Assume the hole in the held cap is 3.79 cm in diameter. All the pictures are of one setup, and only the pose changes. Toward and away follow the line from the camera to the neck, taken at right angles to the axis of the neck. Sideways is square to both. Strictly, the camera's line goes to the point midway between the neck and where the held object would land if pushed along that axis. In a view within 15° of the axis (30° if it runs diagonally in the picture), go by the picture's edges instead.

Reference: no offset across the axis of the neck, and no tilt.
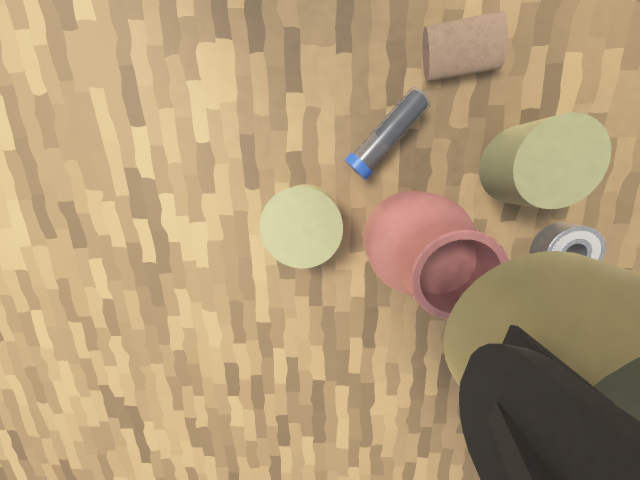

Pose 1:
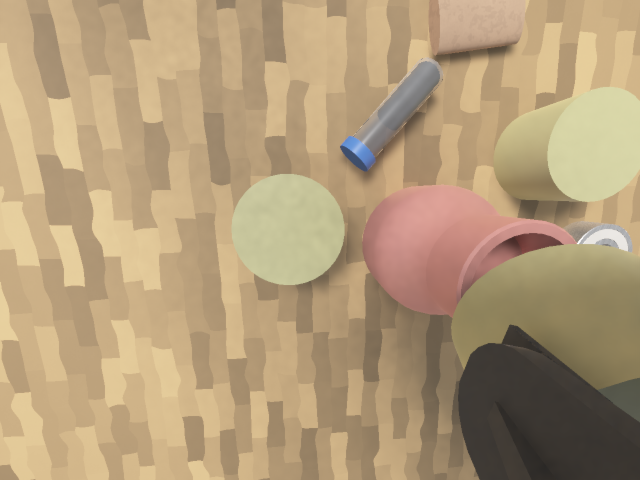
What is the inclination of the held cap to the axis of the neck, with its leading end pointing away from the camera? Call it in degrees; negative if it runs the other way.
6

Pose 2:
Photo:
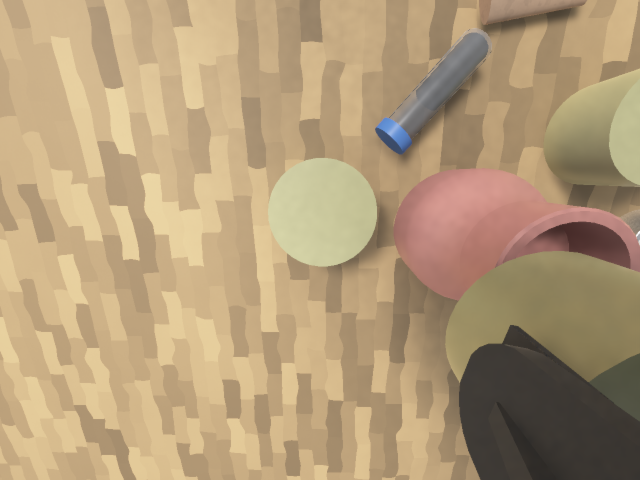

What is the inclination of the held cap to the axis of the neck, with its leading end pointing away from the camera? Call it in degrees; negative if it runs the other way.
2

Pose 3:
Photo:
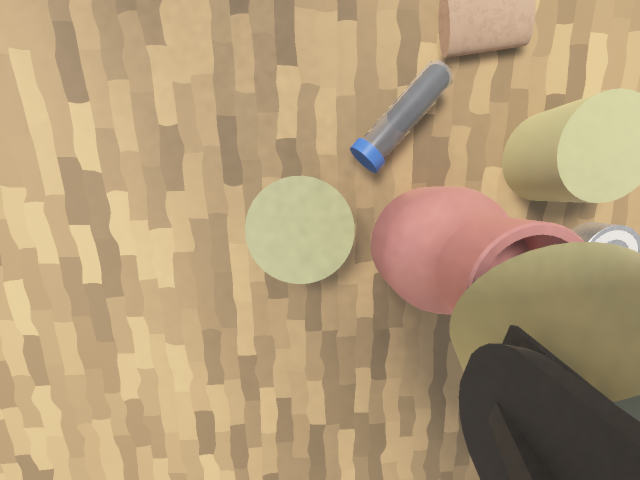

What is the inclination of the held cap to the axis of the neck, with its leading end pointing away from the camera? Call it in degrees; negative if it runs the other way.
2

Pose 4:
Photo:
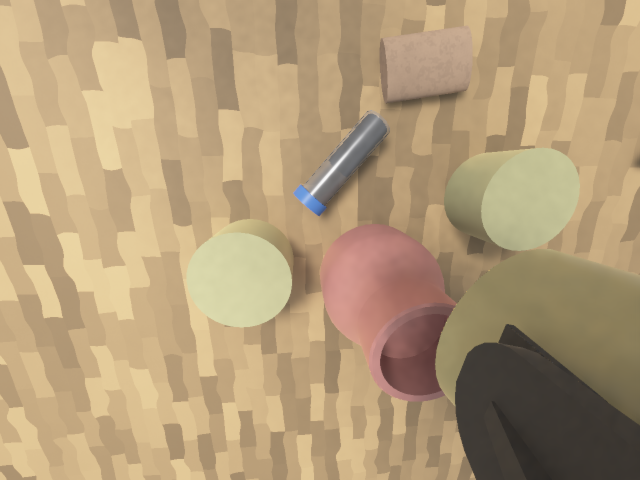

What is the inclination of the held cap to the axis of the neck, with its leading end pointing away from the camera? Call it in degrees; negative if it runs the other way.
-9

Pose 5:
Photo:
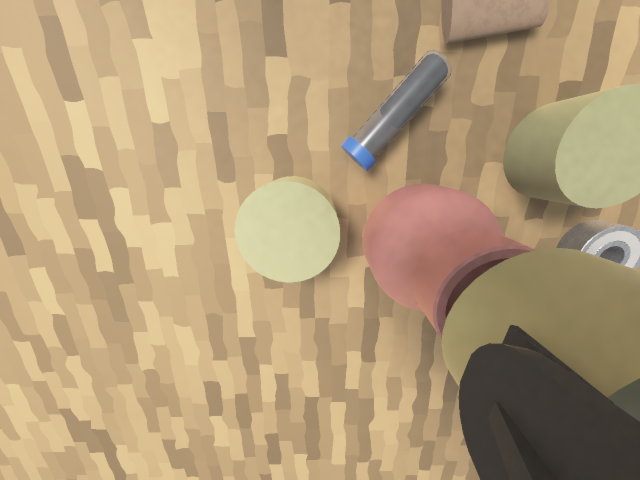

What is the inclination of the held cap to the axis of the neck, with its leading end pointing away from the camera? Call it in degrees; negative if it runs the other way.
0

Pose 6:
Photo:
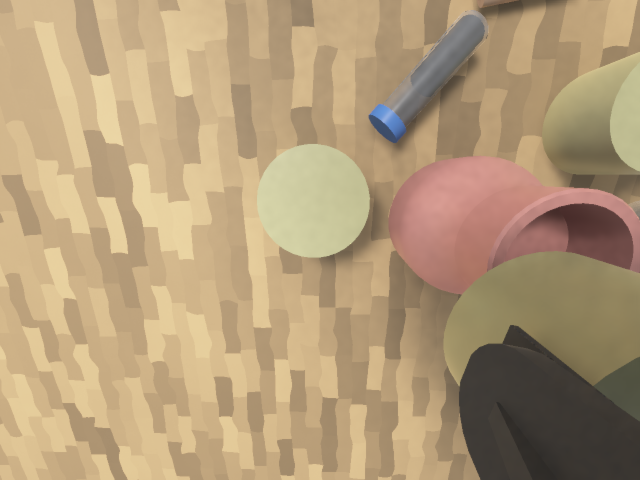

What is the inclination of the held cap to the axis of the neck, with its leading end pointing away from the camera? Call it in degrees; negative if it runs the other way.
0

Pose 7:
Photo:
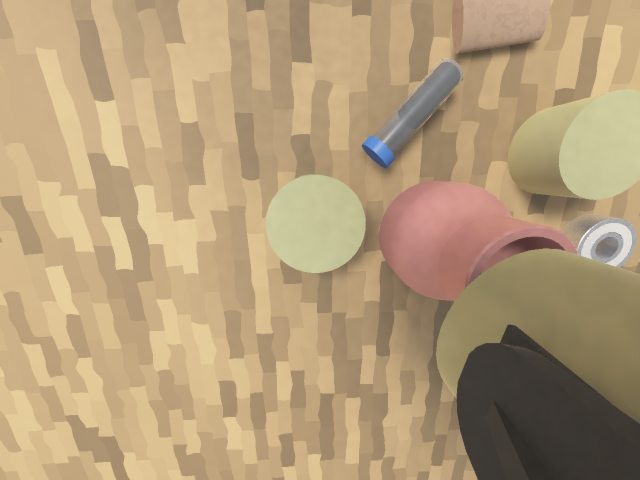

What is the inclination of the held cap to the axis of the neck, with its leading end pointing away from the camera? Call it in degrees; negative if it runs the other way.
-6
